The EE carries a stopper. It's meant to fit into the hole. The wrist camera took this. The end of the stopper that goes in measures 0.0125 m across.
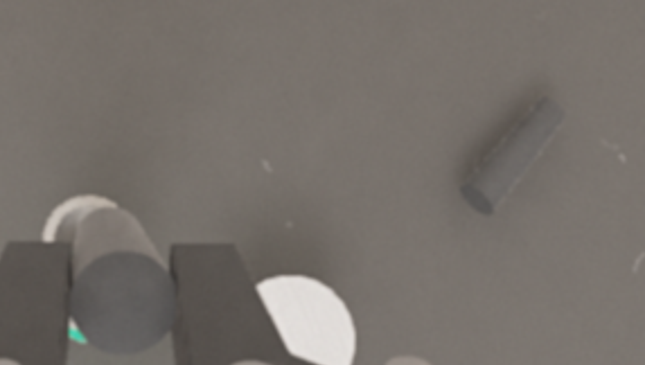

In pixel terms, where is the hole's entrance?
(89, 240)
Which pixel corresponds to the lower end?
(109, 239)
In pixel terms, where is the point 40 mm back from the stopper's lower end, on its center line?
(122, 297)
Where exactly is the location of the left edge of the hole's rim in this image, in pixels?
(53, 240)
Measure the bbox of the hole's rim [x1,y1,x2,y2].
[53, 205, 125, 276]
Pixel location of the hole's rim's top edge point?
(89, 205)
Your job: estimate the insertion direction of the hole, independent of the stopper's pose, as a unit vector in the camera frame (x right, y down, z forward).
[-0.02, 0.31, 0.95]
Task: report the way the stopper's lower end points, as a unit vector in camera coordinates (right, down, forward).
[-0.05, -0.03, 1.00]
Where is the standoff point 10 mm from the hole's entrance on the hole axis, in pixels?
(89, 230)
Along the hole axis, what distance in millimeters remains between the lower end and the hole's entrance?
Can't tell exactly from nearly end-on: roughly 2 to 19 mm. A side view would settle it.
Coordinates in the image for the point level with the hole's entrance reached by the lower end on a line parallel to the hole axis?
(108, 245)
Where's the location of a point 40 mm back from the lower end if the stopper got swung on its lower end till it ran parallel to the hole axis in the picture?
(114, 186)
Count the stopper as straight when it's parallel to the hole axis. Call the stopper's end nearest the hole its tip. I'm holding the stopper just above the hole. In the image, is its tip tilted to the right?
No
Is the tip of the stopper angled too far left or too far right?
Too far left
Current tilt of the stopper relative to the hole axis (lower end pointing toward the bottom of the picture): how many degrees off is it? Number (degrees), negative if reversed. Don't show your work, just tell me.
-20
